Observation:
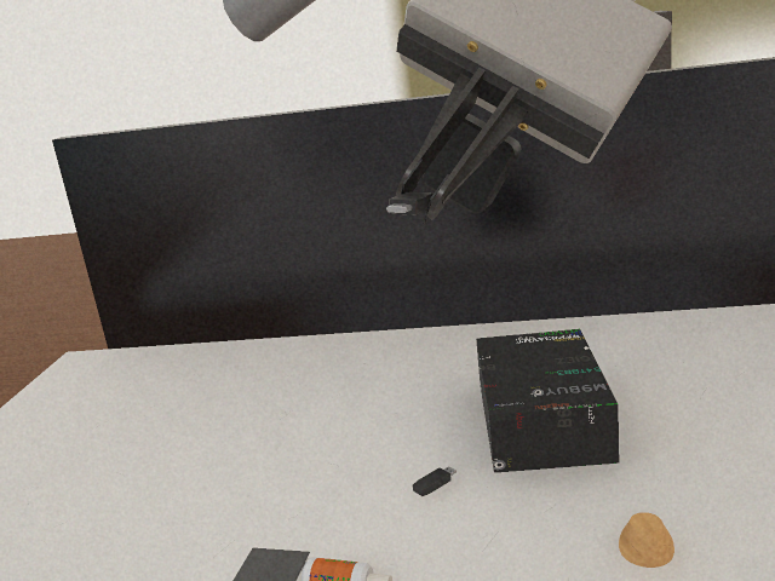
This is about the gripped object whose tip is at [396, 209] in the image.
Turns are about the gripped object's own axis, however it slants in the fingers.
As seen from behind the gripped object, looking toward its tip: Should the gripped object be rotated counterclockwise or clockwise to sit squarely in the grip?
counterclockwise
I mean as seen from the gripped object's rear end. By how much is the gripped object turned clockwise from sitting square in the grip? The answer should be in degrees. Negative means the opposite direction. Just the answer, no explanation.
28
